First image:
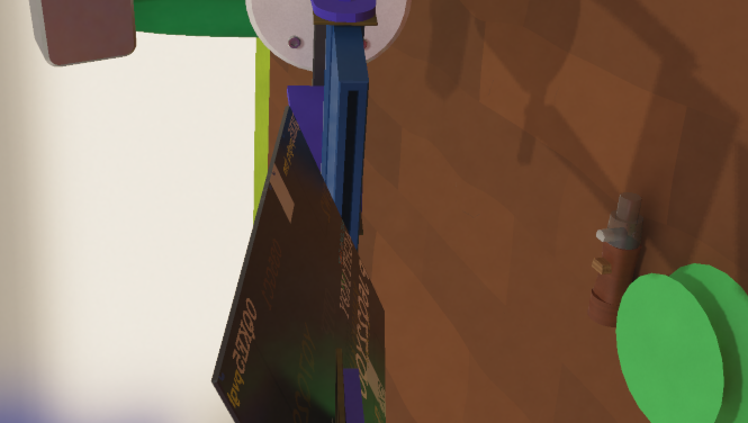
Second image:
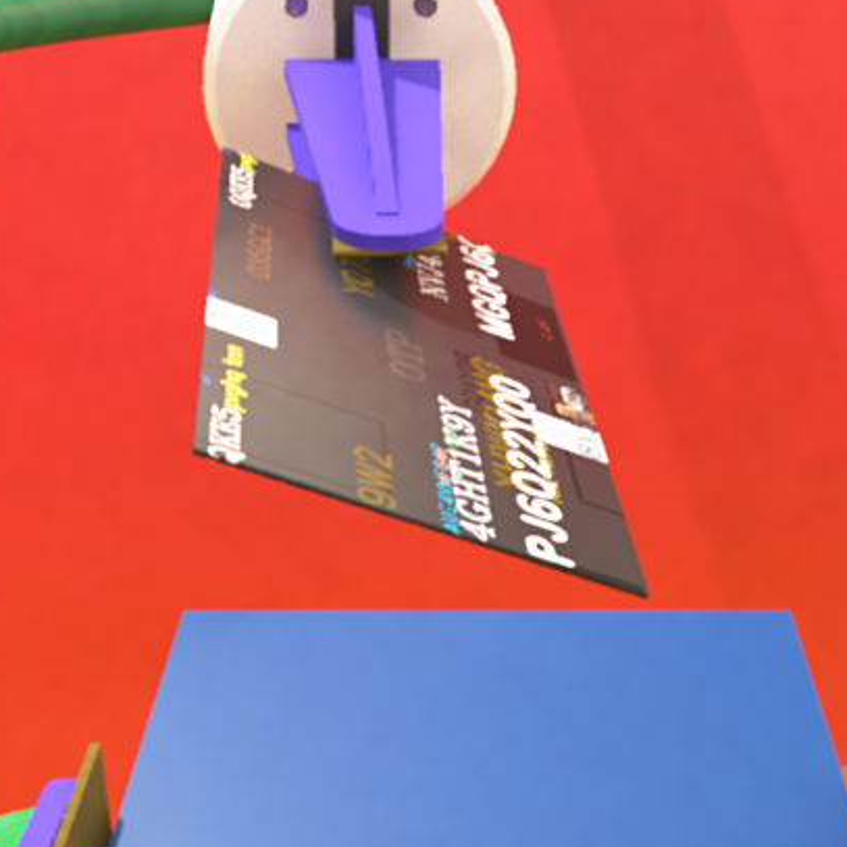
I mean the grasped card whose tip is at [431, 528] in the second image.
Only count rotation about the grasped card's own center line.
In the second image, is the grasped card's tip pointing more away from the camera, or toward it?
toward
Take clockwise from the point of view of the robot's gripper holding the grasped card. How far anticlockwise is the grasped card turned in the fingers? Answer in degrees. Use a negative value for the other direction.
23
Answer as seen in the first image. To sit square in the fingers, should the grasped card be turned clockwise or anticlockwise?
clockwise
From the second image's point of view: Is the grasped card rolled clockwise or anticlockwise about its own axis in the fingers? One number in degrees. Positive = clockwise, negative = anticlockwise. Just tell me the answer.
23
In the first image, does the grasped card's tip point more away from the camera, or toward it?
away
